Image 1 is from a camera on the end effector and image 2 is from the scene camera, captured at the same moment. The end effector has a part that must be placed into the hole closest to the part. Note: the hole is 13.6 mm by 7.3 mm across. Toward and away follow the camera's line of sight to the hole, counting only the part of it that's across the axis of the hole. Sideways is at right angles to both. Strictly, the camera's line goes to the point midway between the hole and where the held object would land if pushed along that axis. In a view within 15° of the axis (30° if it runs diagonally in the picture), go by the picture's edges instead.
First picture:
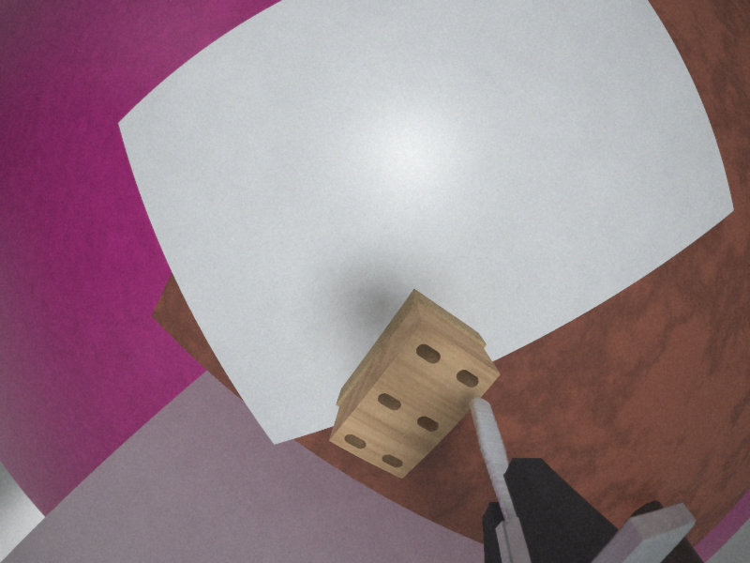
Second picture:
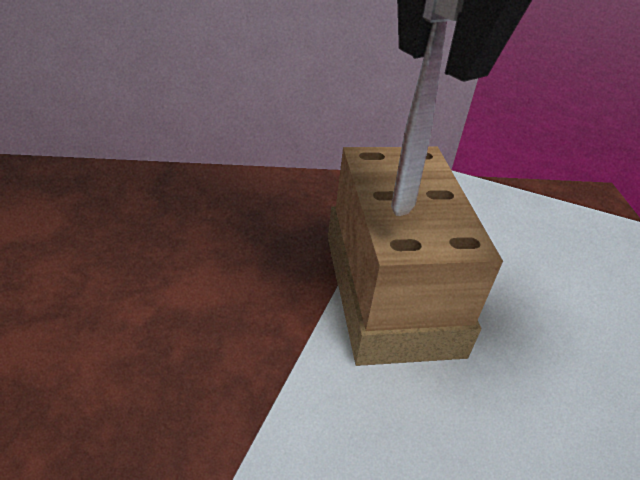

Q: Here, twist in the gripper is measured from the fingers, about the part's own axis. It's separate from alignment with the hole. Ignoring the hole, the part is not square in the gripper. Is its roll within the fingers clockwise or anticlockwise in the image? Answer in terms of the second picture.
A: Clockwise

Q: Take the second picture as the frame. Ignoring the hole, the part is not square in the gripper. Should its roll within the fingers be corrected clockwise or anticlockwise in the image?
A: Anticlockwise

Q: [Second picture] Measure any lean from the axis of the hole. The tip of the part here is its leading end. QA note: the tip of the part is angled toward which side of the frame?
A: Right

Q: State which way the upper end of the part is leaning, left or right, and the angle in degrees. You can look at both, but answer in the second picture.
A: Left, 1.5 degrees

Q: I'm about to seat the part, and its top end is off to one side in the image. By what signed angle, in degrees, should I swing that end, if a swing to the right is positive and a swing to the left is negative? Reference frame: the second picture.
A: 1.5°

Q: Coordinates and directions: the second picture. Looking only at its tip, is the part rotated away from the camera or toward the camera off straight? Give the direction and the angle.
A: Toward the camera, 3.3°

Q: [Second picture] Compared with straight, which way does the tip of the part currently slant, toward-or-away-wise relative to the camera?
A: Toward the camera

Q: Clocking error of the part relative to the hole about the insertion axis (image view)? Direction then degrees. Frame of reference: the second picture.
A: CCW 19.2 deg

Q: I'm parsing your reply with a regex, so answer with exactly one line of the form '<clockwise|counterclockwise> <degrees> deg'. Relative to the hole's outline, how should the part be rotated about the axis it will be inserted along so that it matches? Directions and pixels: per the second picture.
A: clockwise 19.2 deg

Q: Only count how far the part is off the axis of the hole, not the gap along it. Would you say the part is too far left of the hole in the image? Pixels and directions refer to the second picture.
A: Yes

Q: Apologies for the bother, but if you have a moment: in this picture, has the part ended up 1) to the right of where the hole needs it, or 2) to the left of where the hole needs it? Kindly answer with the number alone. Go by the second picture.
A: 2

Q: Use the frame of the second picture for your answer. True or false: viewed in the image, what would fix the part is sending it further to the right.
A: True
